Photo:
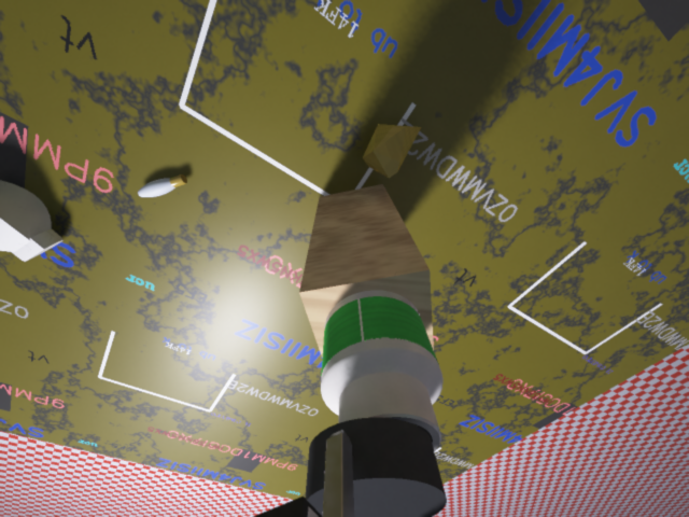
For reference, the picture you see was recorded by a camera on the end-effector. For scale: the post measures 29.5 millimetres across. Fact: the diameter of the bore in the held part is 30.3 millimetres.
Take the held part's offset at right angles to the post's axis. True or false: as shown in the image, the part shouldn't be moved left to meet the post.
True
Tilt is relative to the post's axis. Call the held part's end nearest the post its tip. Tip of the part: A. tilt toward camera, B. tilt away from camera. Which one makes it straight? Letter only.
B
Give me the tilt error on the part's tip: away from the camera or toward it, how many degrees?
Toward the camera, 2°
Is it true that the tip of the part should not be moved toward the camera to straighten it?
Yes
